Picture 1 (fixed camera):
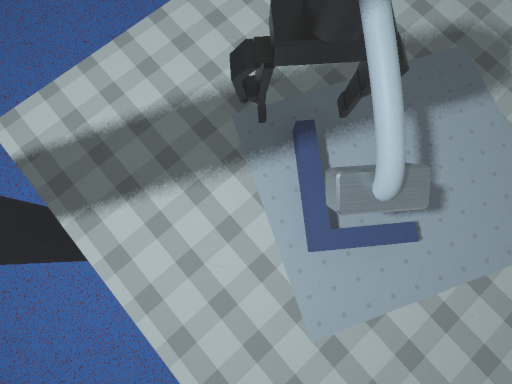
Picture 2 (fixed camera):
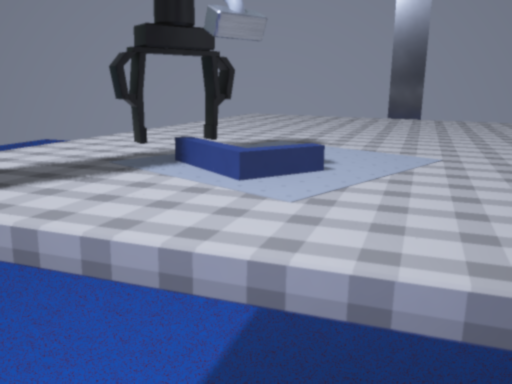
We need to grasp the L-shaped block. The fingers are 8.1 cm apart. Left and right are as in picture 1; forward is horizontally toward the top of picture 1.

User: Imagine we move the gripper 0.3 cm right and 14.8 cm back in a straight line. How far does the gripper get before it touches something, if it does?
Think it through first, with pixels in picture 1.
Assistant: Path of the gripper's tip: (301, 111) to (309, 248)
Height above the table: 2.1 cm to 2.1 cm
After 12.1 cm, a finger hits the L-shaped block at (358, 227).
Answer: About 12.1 cm
